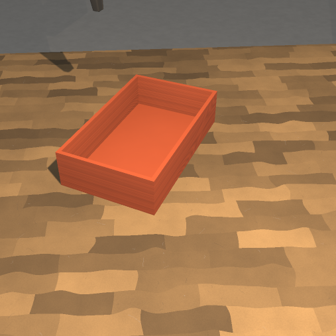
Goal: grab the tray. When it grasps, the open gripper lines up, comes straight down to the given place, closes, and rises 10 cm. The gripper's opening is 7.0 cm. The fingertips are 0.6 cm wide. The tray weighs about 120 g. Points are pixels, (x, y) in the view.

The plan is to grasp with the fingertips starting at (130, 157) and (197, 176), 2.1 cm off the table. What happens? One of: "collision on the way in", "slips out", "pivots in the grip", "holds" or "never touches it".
holds
